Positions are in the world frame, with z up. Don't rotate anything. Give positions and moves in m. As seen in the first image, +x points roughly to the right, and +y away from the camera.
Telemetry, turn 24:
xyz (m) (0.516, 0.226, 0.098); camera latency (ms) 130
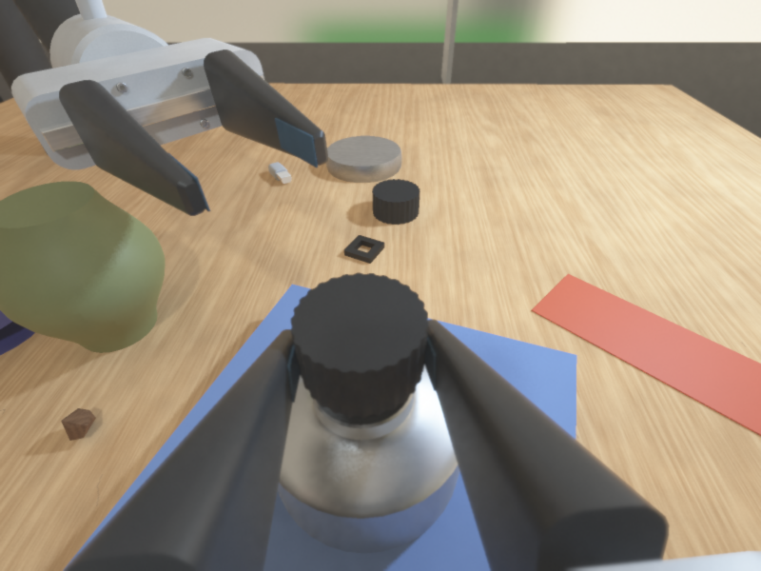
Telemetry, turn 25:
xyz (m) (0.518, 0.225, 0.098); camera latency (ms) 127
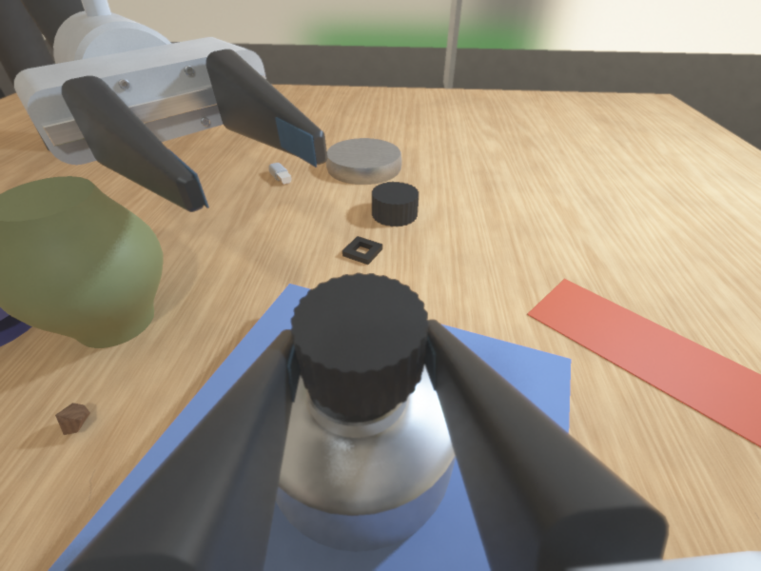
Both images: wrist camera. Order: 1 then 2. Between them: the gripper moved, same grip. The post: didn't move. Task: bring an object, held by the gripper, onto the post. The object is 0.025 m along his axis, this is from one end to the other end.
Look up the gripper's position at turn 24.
(0.516, 0.226, 0.098)
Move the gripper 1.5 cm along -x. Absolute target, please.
(0.503, 0.225, 0.098)
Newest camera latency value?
127 ms
